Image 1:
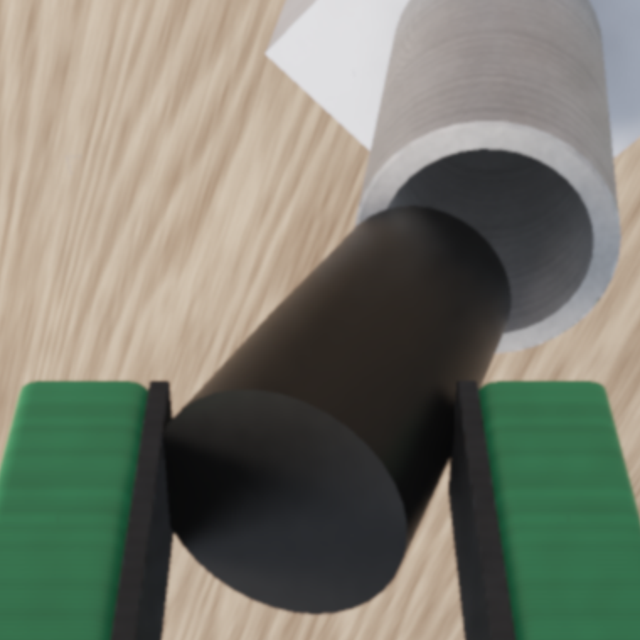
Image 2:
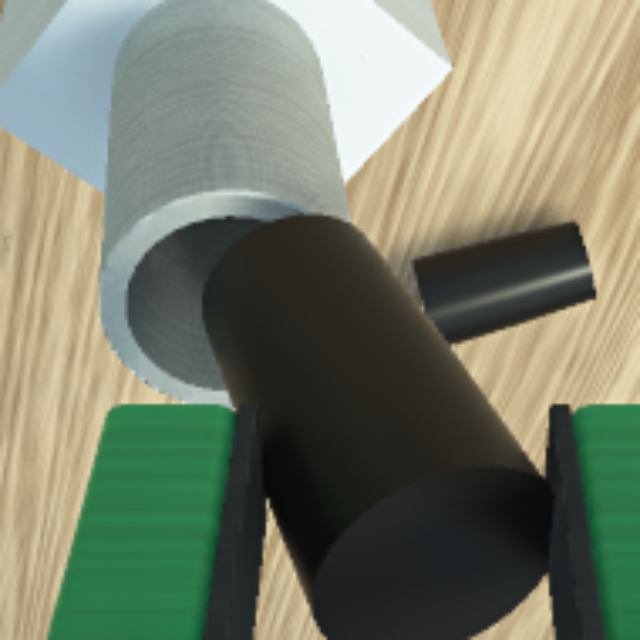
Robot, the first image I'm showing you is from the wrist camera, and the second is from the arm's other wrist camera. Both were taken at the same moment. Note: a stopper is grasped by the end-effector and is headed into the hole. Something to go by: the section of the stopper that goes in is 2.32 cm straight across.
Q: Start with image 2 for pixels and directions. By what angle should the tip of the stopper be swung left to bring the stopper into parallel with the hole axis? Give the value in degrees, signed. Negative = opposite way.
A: -14.0

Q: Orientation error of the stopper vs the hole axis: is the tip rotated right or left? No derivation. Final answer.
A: Left

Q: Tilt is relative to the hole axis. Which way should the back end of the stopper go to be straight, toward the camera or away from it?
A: Toward the camera, by 3.2°.

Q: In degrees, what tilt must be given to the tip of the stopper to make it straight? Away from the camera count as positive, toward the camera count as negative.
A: +3.2°

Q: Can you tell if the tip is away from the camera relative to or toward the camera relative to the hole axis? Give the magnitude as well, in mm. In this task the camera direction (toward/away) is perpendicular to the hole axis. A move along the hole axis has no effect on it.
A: Toward, 3.9 mm

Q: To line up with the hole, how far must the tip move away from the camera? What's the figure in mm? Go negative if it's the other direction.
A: 3.9

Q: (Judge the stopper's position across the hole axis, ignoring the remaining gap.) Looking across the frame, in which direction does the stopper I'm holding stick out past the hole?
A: To the right.

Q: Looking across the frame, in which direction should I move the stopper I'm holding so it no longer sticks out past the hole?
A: To the left.

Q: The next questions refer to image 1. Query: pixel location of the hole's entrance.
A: (485, 246)

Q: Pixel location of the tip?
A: (421, 291)

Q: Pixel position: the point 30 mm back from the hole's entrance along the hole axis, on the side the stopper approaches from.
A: (476, 402)

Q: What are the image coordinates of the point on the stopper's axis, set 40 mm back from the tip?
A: (289, 489)

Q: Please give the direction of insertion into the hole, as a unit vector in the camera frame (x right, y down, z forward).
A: [0.13, -0.62, 0.78]

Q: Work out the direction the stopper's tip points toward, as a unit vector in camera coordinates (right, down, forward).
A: [0.36, -0.54, 0.76]

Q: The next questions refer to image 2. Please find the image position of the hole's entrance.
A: (233, 308)

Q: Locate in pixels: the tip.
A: (293, 295)

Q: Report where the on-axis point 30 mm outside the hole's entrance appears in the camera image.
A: (243, 483)

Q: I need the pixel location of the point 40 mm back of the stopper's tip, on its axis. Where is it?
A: (428, 545)

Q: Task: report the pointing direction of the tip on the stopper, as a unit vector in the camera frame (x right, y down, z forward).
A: [-0.36, -0.66, 0.66]

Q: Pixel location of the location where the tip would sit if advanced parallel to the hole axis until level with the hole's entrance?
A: (290, 274)

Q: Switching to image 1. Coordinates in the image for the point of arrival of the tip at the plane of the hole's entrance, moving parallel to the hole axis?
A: (423, 272)

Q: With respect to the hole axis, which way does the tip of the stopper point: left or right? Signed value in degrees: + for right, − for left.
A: 14.1
